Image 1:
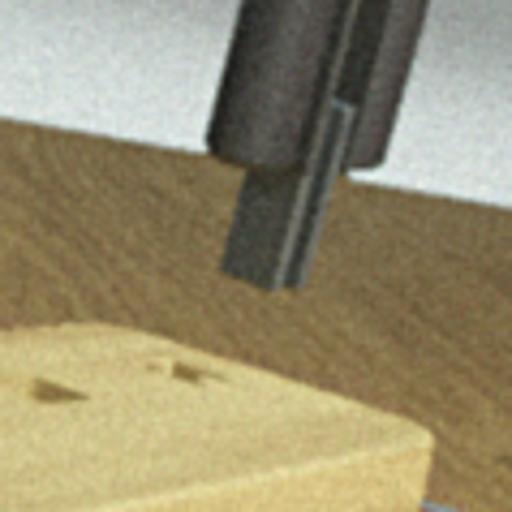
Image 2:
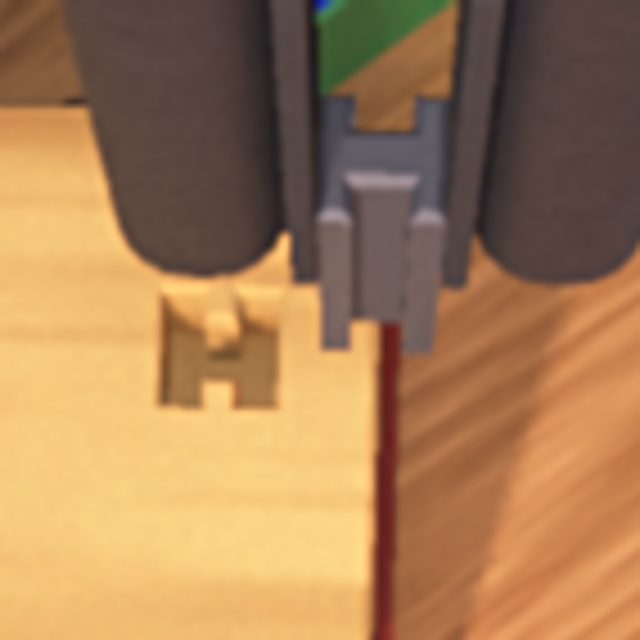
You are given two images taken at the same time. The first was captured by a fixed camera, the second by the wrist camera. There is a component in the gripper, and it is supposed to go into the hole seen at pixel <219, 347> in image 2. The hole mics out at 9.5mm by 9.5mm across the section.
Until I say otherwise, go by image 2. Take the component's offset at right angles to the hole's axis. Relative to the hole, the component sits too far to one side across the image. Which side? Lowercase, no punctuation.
right
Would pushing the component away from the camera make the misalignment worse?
No
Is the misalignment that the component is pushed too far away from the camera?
No
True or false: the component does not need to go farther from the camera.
False
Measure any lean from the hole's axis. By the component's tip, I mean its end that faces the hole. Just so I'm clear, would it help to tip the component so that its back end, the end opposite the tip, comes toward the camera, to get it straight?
No
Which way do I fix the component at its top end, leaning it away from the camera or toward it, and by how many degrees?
Away from the camera, 5°
